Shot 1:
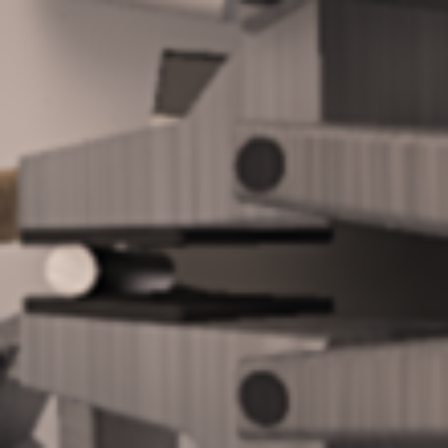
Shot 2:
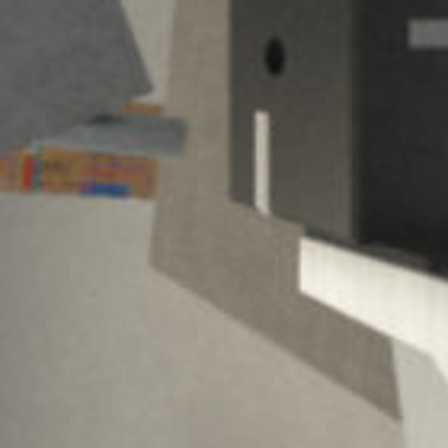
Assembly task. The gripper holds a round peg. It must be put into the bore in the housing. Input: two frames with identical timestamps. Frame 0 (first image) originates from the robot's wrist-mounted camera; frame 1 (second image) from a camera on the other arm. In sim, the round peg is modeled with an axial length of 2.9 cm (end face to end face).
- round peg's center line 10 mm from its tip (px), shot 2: (97, 130)
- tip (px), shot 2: (179, 139)
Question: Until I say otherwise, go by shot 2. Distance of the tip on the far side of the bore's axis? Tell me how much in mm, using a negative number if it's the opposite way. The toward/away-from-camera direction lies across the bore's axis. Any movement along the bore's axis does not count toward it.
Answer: -11.0
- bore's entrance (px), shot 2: (274, 57)
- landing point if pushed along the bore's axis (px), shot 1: (222, 253)
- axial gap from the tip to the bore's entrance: 20.1 mm
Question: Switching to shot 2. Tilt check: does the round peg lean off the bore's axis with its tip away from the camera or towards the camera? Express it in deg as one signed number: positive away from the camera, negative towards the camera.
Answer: -8
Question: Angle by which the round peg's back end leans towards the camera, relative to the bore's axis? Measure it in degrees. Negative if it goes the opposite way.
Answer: -8
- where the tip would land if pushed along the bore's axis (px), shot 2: (324, 132)
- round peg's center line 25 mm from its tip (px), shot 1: (83, 269)
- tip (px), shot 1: (154, 270)
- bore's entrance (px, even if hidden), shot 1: (309, 177)
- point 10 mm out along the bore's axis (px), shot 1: (279, 182)
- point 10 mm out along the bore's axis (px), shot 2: (209, 57)
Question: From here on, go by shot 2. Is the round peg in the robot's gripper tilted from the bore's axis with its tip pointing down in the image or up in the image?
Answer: down
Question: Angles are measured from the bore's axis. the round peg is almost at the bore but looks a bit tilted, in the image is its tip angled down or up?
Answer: its tip is angled down.
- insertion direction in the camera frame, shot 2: [0.93, 0.00, 0.36]
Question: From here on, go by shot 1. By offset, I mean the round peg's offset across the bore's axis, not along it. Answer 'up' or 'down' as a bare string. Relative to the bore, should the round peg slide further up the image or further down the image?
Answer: up
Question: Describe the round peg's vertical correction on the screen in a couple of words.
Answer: Move it up
